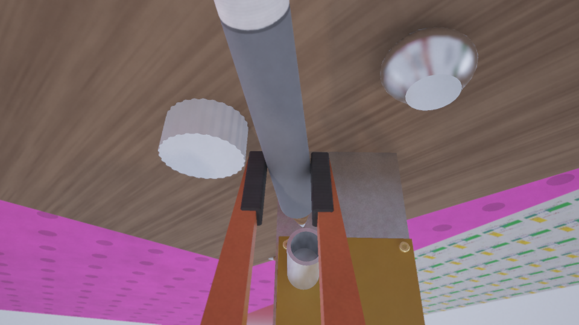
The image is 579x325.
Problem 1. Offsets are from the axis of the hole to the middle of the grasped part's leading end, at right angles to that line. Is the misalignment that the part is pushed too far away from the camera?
Yes
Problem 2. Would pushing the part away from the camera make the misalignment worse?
Yes
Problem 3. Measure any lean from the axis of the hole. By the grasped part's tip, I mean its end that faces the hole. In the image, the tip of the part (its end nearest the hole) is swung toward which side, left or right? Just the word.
right
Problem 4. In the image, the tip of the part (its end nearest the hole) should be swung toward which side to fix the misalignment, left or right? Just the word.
left
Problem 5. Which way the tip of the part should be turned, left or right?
It should be turned to the left.
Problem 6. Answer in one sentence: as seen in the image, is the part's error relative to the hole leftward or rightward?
Its error is leftward.
